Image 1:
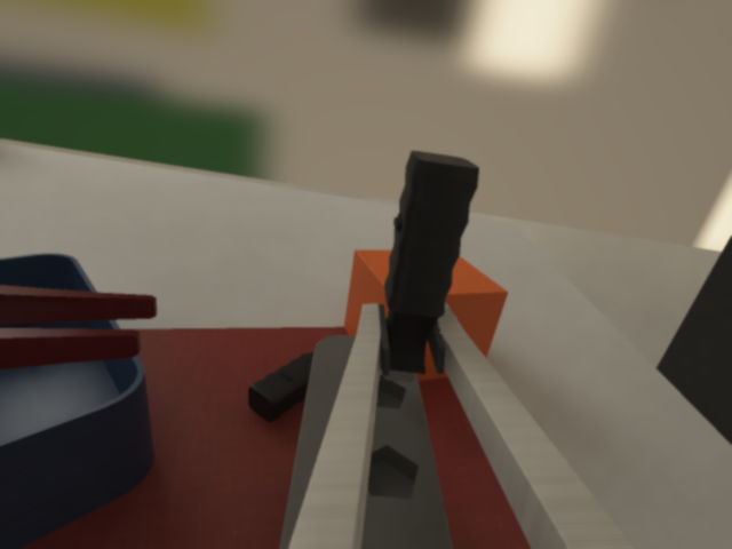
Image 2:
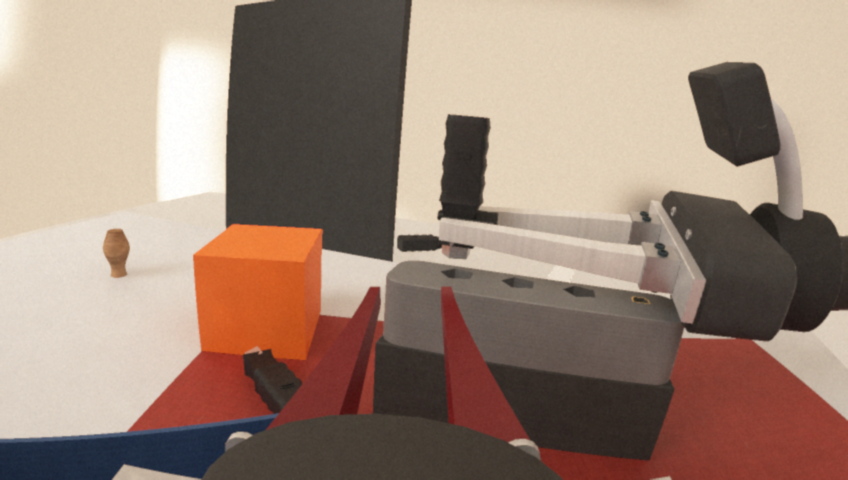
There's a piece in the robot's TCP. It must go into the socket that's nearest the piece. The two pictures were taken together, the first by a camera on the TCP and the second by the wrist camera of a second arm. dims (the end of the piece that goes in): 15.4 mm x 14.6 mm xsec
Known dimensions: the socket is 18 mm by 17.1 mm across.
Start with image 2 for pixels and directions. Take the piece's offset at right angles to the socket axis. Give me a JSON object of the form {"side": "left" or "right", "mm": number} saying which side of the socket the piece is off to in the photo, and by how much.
{"side": "left", "mm": 1.7}
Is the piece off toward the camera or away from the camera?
away from the camera
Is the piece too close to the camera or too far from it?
Too far
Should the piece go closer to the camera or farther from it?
Closer
